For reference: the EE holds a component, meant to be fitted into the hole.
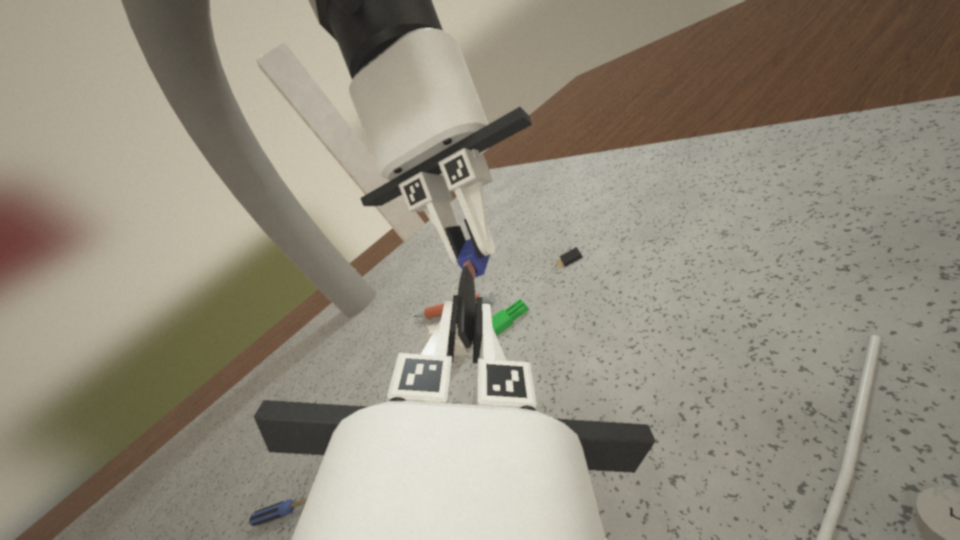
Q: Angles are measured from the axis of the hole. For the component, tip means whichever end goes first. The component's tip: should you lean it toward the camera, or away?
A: toward
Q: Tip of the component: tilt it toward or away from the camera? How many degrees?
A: Toward, 11°
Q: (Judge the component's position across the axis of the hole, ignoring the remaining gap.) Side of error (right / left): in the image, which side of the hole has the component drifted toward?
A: Left
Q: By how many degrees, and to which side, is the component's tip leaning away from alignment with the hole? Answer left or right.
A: 8 degrees, left
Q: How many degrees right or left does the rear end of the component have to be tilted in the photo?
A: 8° left.
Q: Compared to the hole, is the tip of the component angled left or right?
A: Left.
